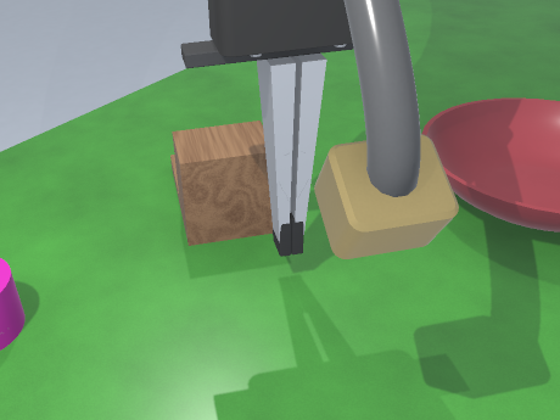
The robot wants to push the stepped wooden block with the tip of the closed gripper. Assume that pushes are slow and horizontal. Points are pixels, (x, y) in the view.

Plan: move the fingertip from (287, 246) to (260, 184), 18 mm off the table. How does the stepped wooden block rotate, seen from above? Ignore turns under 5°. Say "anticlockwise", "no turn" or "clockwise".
anticlockwise
